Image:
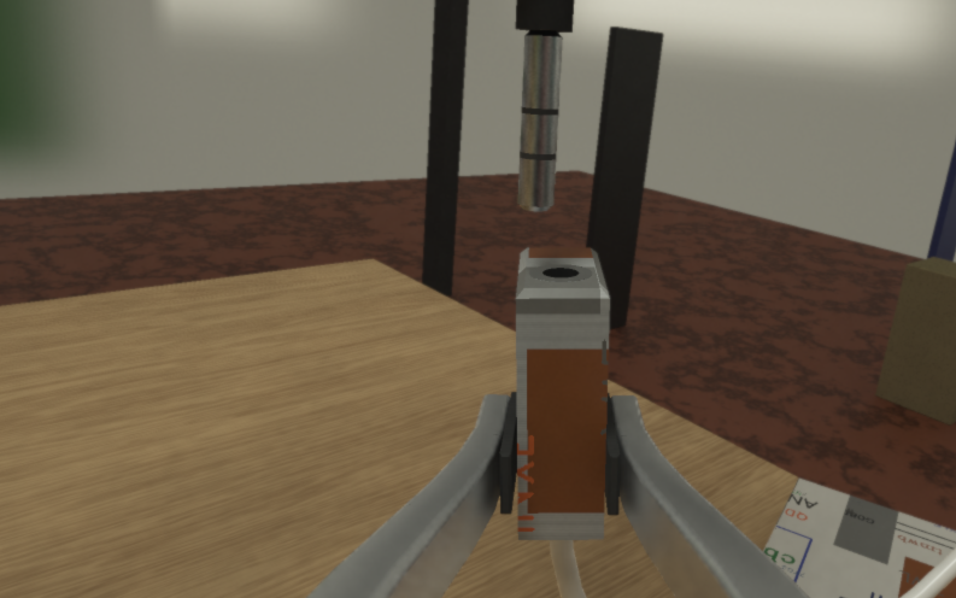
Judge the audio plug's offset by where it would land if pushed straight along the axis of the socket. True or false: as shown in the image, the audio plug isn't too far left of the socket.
False
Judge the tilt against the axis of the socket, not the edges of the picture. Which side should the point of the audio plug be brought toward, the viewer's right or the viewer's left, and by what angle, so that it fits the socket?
The viewer's right, 3°
